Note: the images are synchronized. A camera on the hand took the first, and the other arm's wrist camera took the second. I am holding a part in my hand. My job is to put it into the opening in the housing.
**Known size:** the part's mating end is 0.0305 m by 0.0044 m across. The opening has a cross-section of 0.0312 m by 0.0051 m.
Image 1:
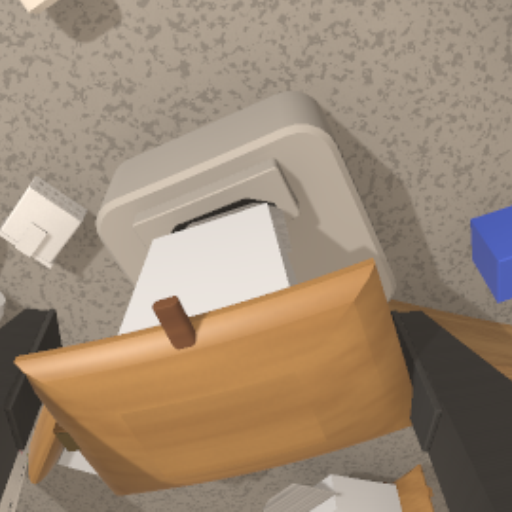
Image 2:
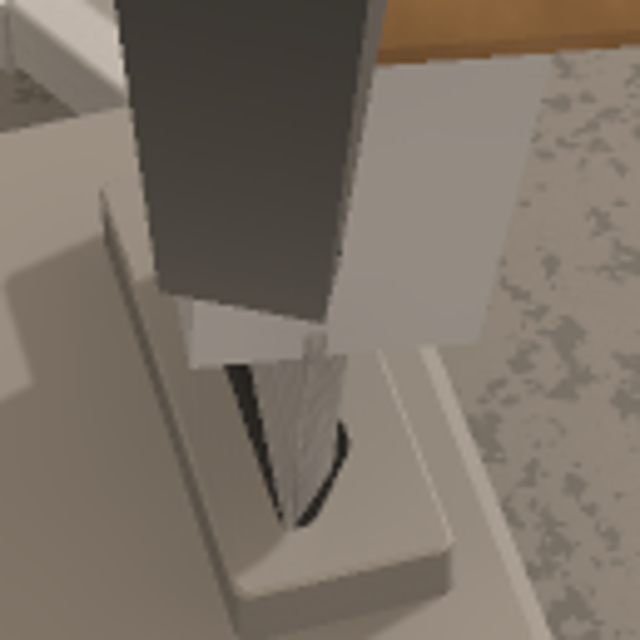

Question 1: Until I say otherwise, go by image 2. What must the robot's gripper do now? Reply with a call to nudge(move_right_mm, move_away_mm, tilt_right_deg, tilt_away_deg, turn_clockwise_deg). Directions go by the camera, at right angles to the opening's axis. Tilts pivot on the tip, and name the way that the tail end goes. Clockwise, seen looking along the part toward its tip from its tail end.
nudge(-0.8, 2.8, -6, 2, -6)

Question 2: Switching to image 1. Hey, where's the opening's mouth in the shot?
(215, 222)

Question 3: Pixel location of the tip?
(224, 220)

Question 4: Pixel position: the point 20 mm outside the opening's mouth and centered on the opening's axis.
(213, 267)

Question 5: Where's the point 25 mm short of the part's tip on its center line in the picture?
(224, 269)

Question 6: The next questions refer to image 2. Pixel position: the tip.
(280, 374)

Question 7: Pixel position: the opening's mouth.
(269, 356)

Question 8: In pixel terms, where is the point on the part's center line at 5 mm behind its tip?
(285, 333)

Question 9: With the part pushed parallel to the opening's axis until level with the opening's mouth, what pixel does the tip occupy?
(280, 383)

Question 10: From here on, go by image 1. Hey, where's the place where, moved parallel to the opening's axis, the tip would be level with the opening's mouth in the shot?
(225, 218)
